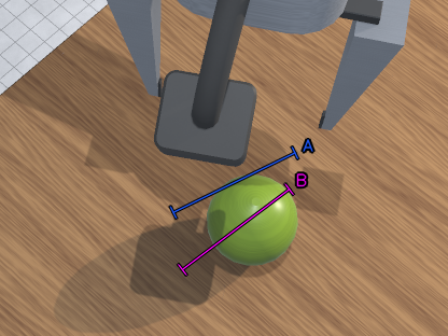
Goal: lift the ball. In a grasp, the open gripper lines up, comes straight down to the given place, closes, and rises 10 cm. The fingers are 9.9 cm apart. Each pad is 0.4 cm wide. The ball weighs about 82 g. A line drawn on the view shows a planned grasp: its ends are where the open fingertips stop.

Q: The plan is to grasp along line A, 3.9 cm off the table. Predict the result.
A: A finger catches its edge, and pushes it aside.
